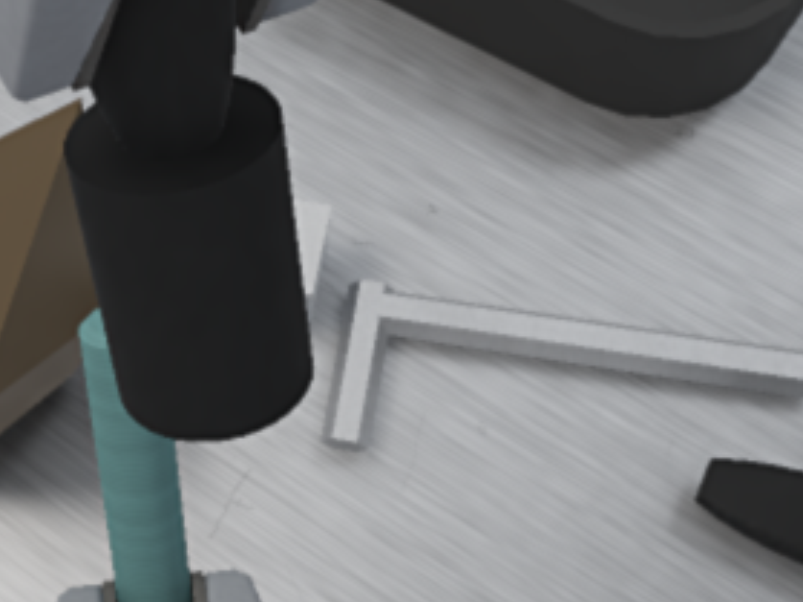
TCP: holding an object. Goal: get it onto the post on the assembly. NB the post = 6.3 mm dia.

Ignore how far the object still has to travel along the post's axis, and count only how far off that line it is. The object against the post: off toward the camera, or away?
toward the camera
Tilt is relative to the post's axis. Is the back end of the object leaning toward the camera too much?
Yes
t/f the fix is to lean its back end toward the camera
false
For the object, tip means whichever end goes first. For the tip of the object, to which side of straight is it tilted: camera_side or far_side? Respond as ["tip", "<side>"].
["tip", "far_side"]
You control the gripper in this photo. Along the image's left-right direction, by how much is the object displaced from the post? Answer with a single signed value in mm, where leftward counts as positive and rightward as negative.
-6.2 mm
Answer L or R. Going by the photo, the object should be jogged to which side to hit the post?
L
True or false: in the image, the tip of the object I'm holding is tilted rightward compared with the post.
True
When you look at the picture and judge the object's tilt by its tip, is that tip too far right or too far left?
The tip is too far right.
